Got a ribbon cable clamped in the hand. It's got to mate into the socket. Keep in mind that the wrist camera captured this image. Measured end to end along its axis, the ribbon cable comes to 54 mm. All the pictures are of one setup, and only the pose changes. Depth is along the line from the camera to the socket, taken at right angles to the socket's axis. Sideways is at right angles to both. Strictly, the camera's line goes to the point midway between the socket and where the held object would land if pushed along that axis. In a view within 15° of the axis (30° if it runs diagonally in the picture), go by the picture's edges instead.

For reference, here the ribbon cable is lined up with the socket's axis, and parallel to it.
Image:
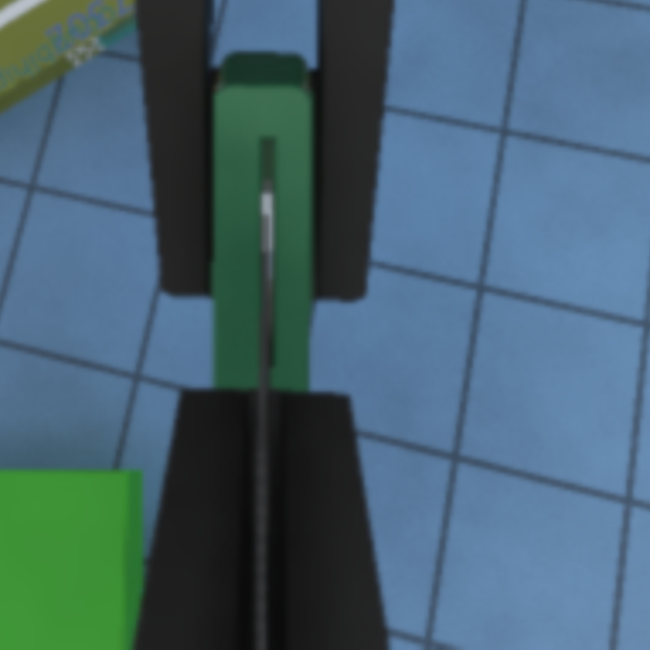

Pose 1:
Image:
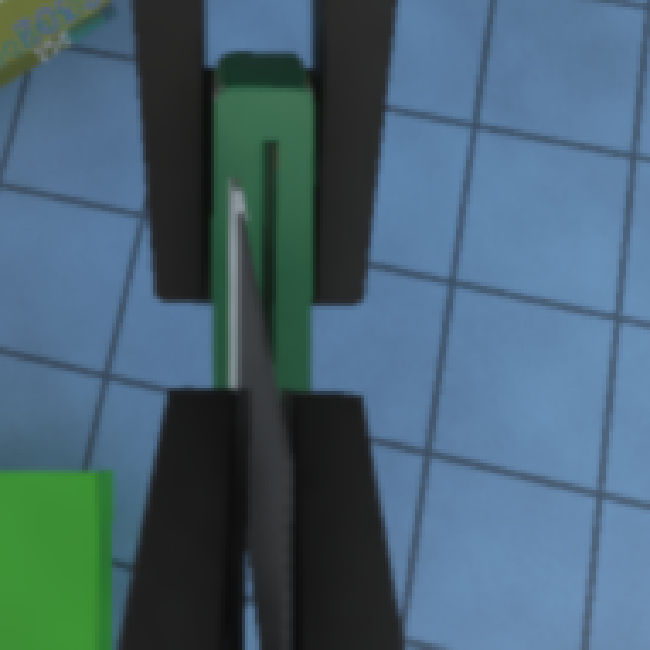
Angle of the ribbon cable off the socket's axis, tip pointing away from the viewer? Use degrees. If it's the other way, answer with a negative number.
-1
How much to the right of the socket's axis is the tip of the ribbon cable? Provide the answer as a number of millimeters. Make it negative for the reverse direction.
-4
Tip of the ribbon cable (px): (234, 299)
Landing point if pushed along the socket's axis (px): (233, 261)

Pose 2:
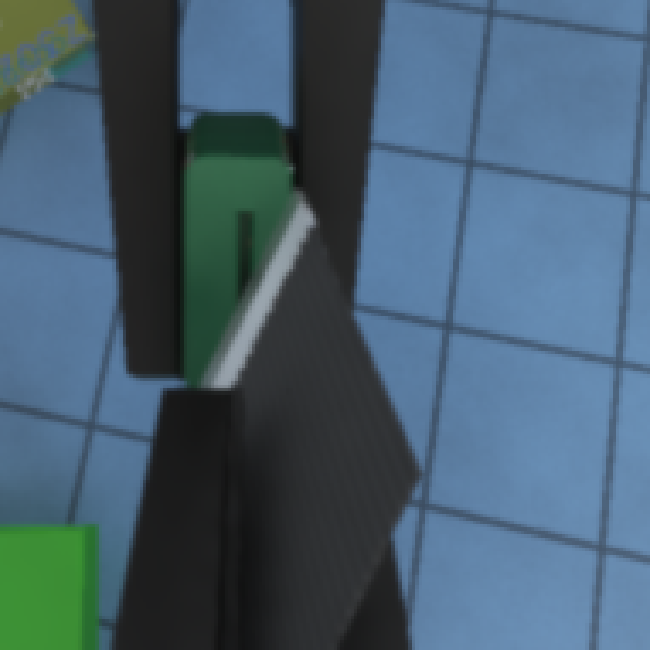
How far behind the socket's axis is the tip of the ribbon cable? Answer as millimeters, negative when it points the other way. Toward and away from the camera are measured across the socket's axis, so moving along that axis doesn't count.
-4
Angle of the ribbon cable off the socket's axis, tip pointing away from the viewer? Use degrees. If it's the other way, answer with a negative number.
0
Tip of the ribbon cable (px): (244, 302)
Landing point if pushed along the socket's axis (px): (244, 300)

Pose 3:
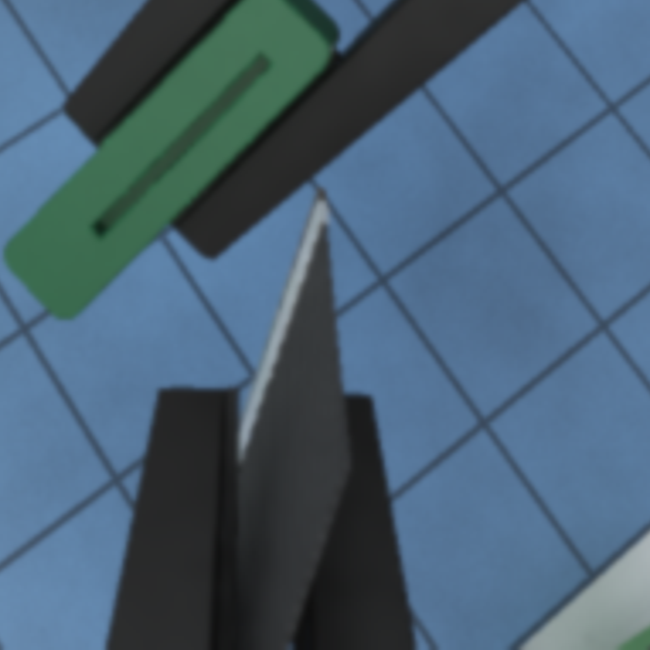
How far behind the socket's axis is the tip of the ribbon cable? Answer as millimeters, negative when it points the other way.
7
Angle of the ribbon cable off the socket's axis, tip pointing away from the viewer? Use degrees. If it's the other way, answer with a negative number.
-2
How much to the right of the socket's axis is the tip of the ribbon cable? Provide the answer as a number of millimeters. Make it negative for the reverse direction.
17
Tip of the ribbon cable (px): (282, 304)
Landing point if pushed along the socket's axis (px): (285, 296)

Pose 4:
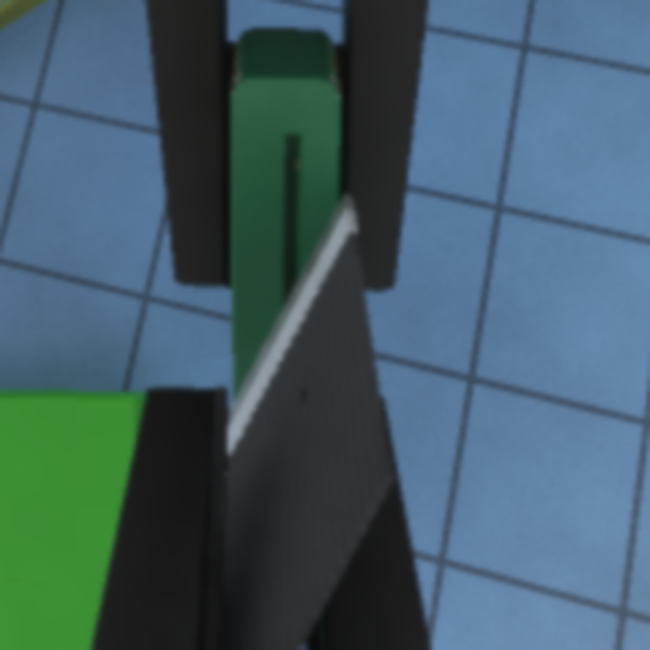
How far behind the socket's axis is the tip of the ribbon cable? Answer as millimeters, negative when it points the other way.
4
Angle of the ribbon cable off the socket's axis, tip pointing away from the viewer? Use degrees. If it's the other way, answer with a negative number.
6
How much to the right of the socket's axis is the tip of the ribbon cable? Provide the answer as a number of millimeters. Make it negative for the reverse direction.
0
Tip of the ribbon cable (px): (290, 304)
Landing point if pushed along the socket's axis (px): (290, 294)

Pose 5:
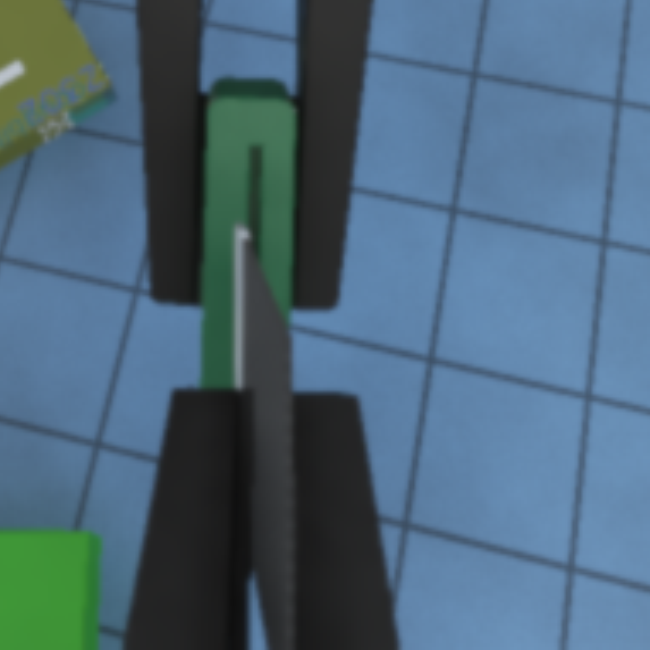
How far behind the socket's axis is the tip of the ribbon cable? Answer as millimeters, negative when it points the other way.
2
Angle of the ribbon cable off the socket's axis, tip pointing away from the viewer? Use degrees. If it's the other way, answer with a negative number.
6
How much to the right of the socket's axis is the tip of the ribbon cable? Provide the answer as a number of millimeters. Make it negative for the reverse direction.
-2
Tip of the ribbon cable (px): (239, 353)
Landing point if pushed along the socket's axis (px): (236, 269)

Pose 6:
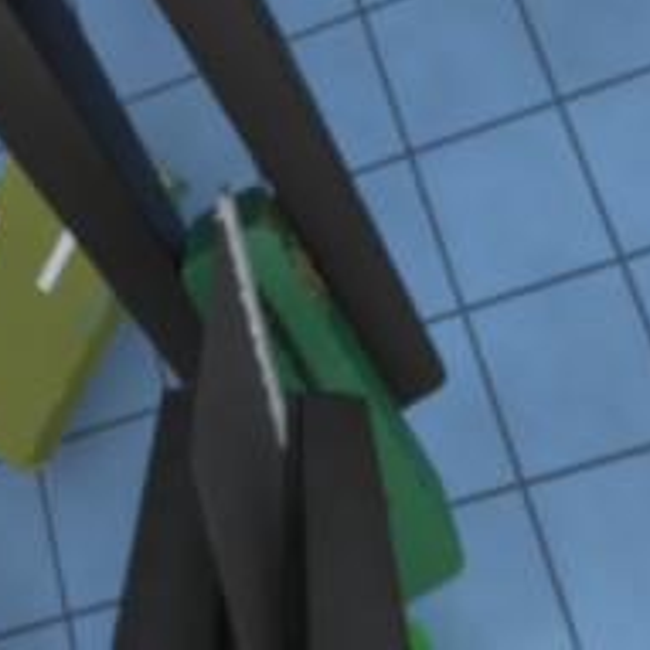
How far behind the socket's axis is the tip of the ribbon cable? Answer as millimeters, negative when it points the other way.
-12
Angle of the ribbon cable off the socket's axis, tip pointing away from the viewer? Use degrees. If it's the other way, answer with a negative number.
-3
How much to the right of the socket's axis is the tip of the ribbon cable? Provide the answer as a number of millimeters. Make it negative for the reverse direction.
-6
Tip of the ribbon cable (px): (254, 303)
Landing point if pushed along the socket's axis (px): (254, 294)

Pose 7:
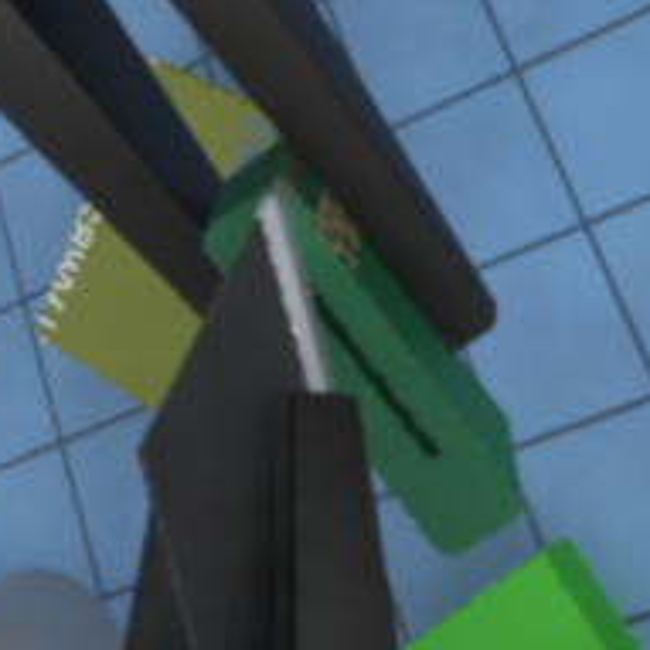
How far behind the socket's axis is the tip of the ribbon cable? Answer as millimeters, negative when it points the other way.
-5
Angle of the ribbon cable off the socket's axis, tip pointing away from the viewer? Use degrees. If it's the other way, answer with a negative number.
-1
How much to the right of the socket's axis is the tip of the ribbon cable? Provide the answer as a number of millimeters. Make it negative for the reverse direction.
-5
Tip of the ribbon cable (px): (309, 305)
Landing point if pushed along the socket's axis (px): (310, 299)
